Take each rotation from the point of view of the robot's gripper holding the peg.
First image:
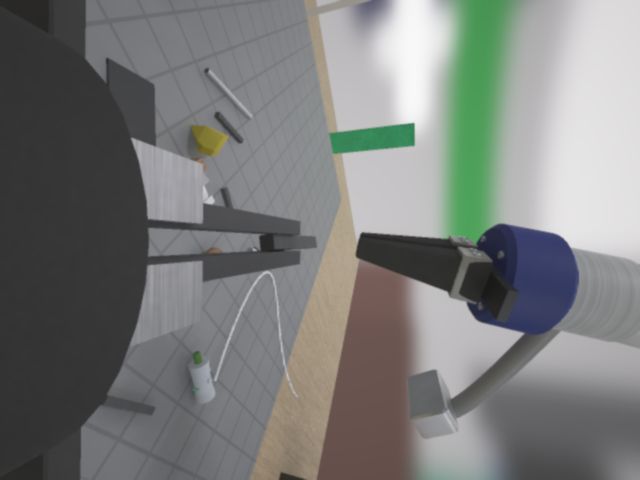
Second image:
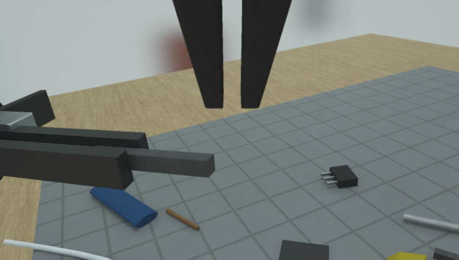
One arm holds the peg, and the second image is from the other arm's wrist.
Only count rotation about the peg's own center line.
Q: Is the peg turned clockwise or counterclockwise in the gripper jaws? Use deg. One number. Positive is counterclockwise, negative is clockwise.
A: 7.4
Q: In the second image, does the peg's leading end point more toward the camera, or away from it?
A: toward
